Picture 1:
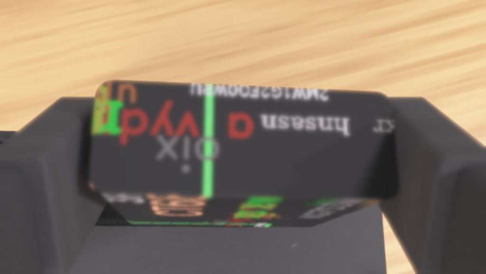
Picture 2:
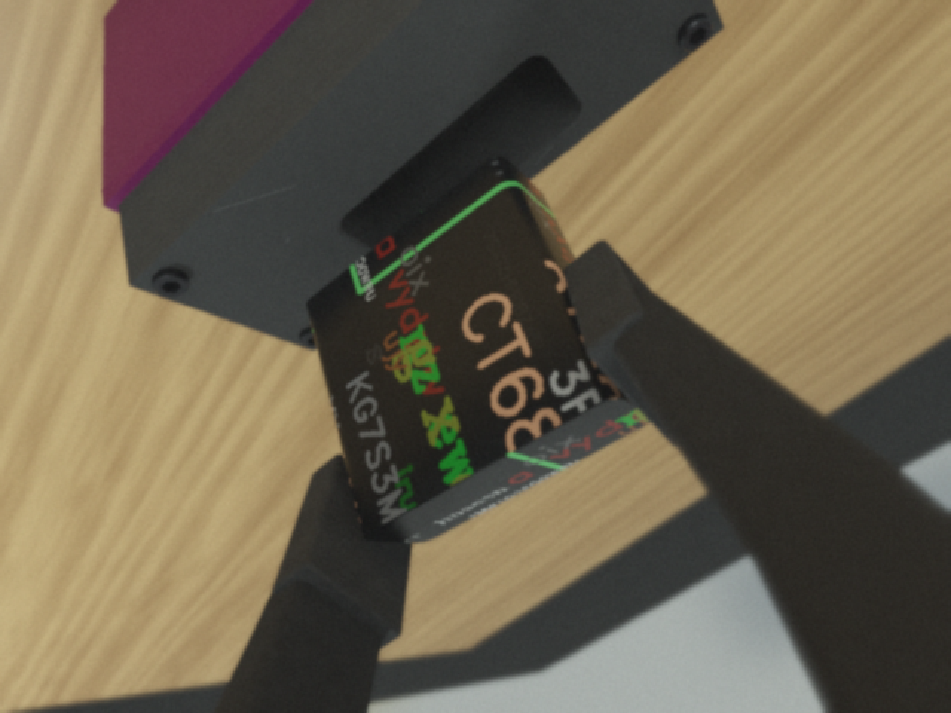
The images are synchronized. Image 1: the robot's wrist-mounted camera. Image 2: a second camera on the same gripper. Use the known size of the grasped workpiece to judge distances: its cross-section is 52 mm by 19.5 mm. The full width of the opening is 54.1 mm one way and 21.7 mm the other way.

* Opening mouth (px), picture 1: [175, 189]
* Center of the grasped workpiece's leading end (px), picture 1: [225, 189]
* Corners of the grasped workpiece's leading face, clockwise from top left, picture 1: [129, 152], [317, 157], [320, 227], [124, 225]
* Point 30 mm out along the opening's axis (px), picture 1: [167, 168]
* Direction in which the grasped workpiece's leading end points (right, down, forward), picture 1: [-0.12, 0.27, 0.96]
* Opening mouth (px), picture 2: [459, 168]
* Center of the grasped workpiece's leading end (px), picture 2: [422, 252]
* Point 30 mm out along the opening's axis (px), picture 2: [512, 276]
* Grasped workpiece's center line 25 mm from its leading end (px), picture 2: [459, 353]
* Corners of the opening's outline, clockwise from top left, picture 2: [332, 225], [539, 46], [588, 110], [398, 263]
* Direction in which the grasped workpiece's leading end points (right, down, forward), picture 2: [-0.31, -0.83, 0.47]
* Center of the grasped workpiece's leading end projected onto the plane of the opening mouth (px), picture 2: [403, 206]
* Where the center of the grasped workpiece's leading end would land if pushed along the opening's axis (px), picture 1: [223, 197]
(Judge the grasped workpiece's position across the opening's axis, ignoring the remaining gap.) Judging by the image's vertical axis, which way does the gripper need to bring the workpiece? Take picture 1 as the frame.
Up
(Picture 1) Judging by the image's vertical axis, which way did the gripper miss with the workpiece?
Down
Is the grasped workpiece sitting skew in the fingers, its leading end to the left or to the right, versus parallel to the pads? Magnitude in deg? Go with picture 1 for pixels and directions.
Left, 6.6°
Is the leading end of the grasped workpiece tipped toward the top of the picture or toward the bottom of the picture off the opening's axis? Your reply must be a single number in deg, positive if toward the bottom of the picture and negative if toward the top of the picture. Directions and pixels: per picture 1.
0.1
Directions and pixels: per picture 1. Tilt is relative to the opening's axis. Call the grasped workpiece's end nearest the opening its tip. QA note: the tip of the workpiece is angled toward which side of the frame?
Left
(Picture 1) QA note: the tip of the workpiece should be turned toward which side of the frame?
Right
